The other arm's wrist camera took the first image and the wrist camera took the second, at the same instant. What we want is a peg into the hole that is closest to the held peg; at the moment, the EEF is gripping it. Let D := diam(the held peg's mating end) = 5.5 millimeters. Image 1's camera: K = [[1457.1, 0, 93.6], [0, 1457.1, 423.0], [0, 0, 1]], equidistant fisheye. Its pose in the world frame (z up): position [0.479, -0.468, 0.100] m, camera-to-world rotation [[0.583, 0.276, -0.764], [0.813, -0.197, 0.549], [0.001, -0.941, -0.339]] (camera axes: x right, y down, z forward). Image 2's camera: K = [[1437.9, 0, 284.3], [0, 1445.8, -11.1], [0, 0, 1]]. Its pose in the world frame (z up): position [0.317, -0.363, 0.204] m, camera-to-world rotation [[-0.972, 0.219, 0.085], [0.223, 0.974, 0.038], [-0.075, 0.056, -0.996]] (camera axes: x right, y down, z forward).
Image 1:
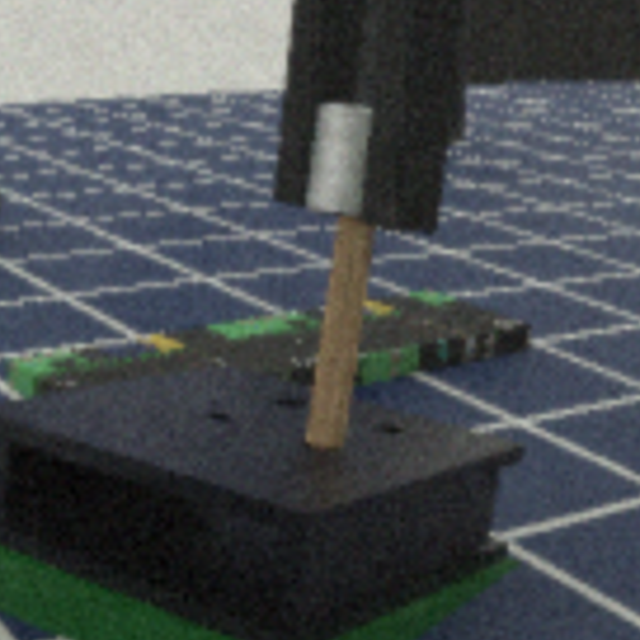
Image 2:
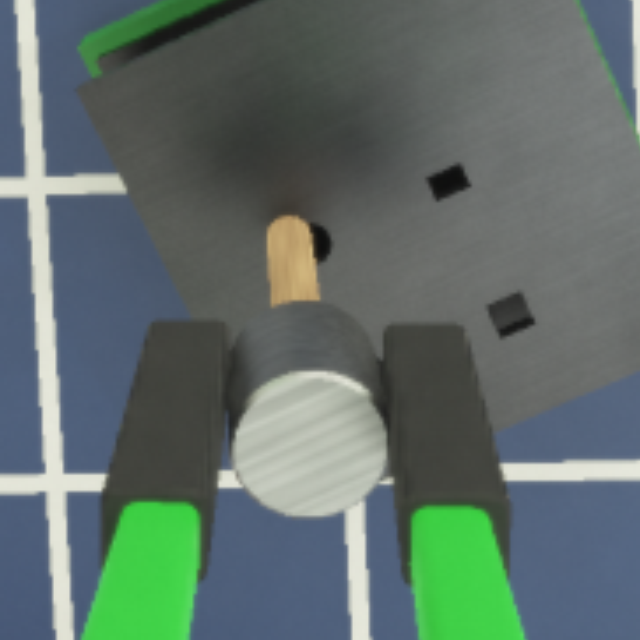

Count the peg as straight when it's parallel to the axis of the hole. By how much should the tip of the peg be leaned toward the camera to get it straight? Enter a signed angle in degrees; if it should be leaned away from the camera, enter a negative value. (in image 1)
-5°
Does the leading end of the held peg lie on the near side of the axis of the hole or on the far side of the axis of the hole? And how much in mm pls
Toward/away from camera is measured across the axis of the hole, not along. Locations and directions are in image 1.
3.0 mm to the near side
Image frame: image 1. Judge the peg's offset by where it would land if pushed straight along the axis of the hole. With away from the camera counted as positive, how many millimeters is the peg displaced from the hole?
-3.0 mm
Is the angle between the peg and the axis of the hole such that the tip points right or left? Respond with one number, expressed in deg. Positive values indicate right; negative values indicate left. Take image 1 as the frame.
-1
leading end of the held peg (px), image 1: [323, 449]
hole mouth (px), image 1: [322, 446]
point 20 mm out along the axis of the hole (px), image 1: [339, 313]
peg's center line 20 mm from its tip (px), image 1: [343, 313]
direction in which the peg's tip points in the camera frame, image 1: [-0.13, 0.98, 0.17]
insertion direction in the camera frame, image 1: [-0.09, 0.97, 0.25]
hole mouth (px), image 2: [309, 244]
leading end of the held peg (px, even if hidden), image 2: [288, 234]
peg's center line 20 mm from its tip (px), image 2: [295, 305]
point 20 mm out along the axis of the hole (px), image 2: [308, 306]
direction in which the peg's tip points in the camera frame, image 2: [-0.04, -0.24, 0.97]
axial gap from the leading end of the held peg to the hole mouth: 0.3 mm
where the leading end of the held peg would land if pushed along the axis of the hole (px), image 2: [288, 233]
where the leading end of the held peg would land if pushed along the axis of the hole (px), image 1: [323, 451]
